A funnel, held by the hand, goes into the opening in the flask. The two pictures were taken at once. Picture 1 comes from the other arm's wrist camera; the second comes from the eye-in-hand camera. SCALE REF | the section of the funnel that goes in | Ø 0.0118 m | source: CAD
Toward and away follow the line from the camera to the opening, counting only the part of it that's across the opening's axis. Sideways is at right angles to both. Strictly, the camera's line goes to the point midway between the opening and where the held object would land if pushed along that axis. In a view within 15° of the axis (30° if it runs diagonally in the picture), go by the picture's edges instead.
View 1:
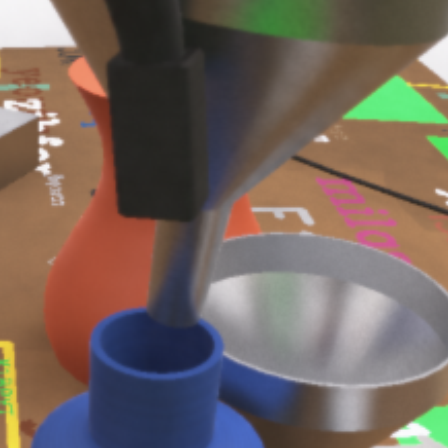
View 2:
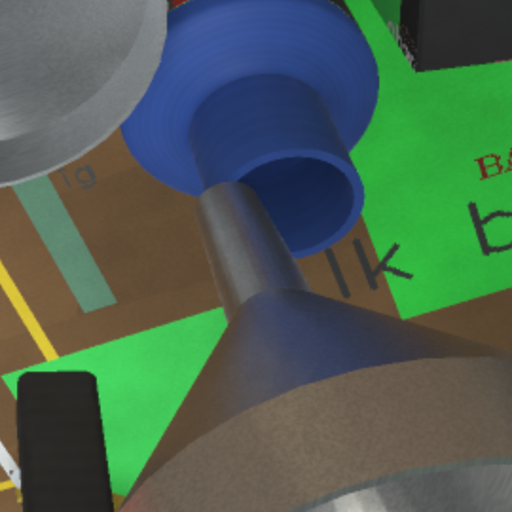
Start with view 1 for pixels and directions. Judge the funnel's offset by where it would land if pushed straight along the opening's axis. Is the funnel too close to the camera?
No.
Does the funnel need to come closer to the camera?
Yes.
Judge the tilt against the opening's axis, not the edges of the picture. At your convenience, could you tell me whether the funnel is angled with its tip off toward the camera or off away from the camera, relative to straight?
Away
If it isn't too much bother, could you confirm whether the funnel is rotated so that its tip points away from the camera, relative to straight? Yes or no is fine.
Yes
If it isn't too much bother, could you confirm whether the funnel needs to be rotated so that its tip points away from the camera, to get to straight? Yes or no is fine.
No
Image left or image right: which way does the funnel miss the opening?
Image right
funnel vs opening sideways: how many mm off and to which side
2.4 mm, right
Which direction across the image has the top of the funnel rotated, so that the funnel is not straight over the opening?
Right
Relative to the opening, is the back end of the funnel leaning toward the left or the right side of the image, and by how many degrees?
Toward the right side, 5.6 degrees
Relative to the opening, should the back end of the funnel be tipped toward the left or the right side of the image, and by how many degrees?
Toward the left side, 5.6 degrees
